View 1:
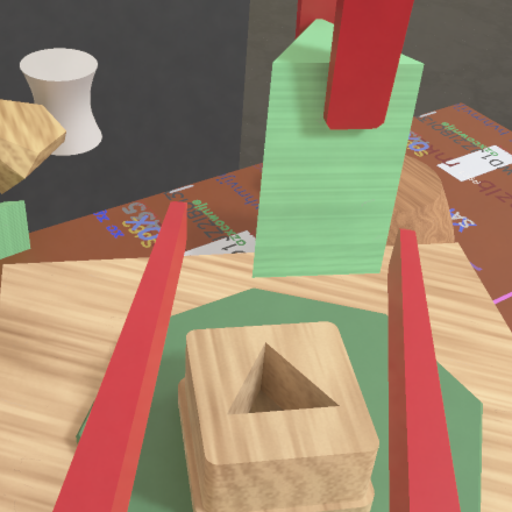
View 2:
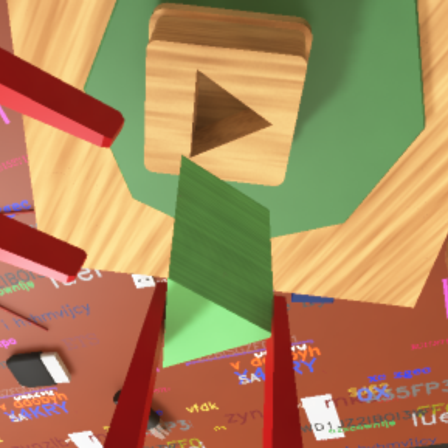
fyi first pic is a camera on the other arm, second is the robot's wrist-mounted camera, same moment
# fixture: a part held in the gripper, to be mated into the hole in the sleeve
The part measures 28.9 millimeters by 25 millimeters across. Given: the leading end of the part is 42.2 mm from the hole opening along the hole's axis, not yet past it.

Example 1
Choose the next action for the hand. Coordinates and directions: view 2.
Tilt the part's tail end 3 degrees left, pivoting on its tip. Move the part 3.4 mm closer to the camera. Then guide it straight in.
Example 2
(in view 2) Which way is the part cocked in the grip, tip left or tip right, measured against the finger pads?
left
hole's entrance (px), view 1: [277, 386]
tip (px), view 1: [308, 254]
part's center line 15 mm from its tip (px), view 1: [316, 196]
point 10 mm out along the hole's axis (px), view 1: [280, 358]
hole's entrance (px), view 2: [219, 118]
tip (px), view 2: [208, 204]
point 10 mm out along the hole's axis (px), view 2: [217, 134]
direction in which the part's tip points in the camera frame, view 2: [0.06, -0.76, 0.65]
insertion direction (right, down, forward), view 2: [0.11, -0.74, 0.67]
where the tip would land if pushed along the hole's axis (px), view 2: [219, 129]
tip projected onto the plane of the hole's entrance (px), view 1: [290, 384]
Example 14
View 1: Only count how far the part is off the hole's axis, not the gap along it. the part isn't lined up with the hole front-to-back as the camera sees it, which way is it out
back, away from the camera
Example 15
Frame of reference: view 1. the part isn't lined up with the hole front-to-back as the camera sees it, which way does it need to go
forward, toward the camera
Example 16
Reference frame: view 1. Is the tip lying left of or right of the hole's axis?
right
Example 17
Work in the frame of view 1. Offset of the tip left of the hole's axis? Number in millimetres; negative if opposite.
-3.2
